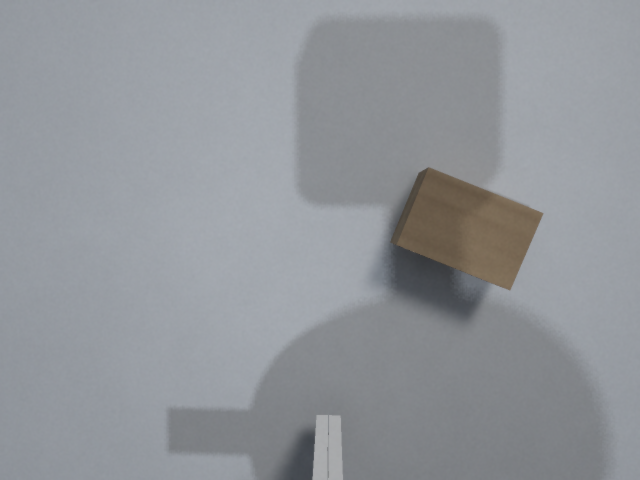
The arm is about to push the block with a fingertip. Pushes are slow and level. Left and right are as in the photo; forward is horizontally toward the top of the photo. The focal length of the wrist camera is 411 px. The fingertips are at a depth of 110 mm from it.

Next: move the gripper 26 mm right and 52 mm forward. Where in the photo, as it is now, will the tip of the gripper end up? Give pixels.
(428, 240)

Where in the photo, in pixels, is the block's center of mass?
(462, 228)

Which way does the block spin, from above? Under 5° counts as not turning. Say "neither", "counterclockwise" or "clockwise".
clockwise
